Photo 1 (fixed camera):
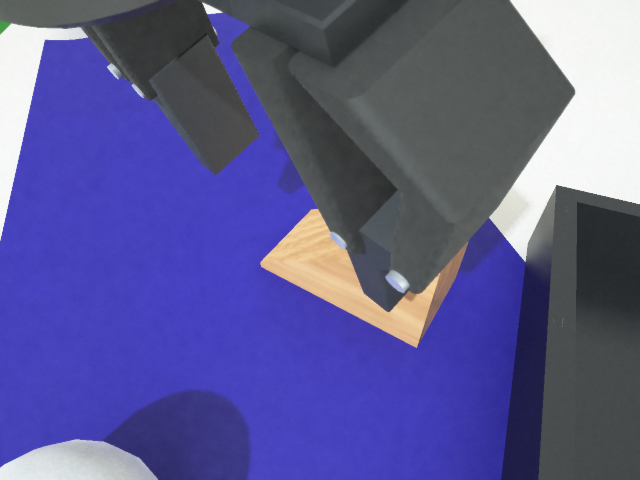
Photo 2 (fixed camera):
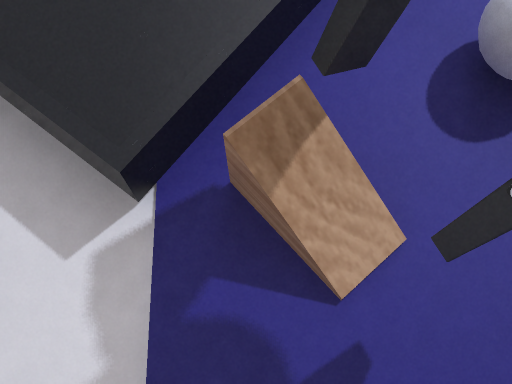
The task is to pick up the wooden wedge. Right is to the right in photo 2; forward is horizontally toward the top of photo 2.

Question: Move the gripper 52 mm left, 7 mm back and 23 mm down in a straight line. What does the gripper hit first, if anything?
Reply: The wooden wedge
